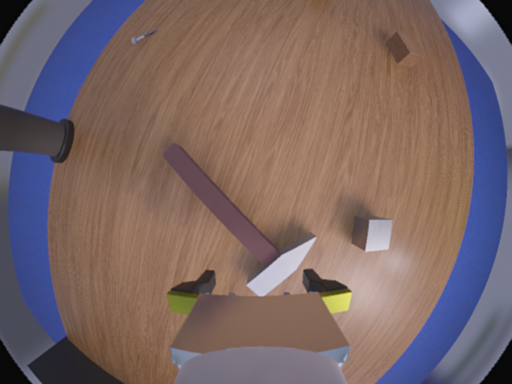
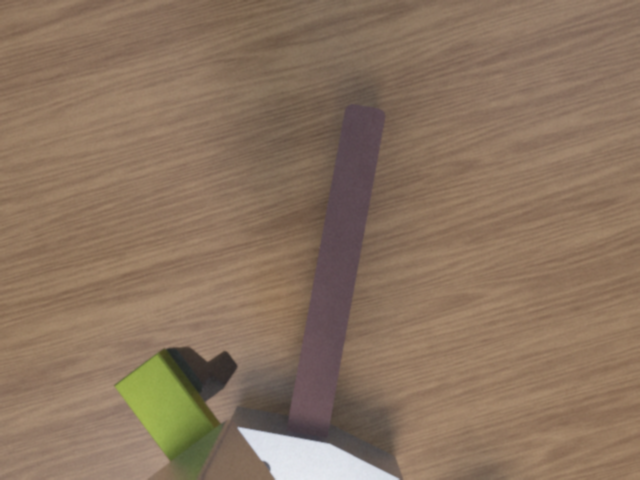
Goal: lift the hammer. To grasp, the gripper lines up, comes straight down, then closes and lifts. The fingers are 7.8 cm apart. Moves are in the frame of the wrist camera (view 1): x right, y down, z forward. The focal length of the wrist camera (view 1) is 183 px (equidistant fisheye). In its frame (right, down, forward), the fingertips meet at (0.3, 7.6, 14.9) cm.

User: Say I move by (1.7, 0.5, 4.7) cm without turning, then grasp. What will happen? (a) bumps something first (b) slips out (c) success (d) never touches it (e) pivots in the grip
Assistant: c
